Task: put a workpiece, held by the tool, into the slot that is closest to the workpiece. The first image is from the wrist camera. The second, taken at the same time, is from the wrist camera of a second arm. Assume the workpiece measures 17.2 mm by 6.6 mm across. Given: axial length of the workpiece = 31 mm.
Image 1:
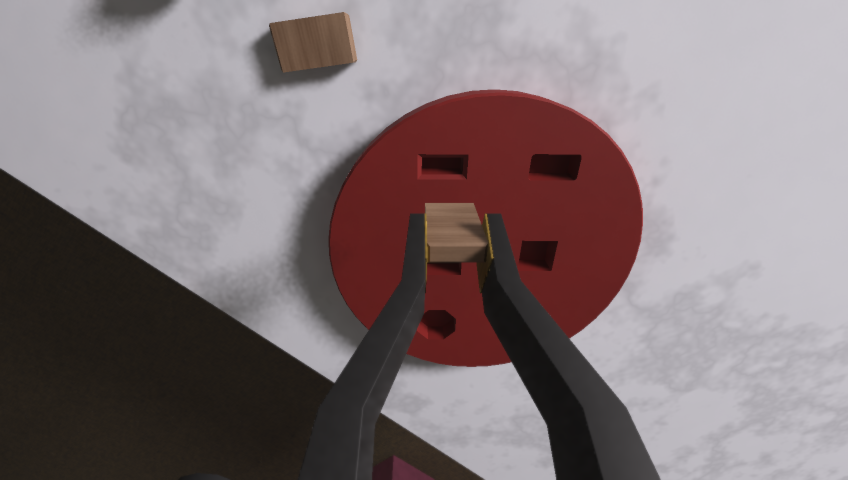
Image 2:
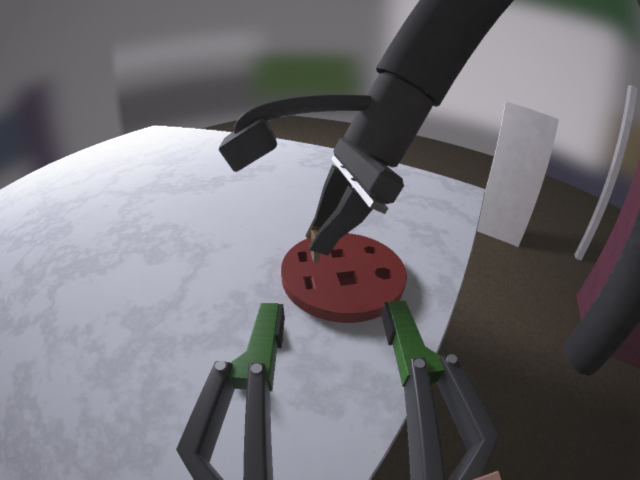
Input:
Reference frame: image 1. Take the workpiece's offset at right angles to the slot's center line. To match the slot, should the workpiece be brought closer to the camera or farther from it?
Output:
Closer
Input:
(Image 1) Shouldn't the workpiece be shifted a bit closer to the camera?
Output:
Yes
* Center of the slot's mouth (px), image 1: [442, 167]
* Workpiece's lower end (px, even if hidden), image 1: [448, 210]
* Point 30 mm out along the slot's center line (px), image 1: [448, 191]
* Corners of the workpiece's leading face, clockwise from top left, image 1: [427, 204], [470, 204], [469, 216], [427, 216]
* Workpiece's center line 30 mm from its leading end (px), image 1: [457, 252]
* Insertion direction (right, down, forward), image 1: [0.00, -0.47, 0.88]
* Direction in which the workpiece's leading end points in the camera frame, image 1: [0.00, -0.47, 0.88]
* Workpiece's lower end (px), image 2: [315, 258]
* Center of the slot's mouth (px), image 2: [309, 282]
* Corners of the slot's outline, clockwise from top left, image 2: [304, 277], [311, 276], [314, 287], [307, 288]
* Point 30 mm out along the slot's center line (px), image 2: [309, 261]
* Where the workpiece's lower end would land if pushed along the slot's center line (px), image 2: [314, 281]
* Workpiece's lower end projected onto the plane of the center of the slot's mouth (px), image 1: [442, 181]
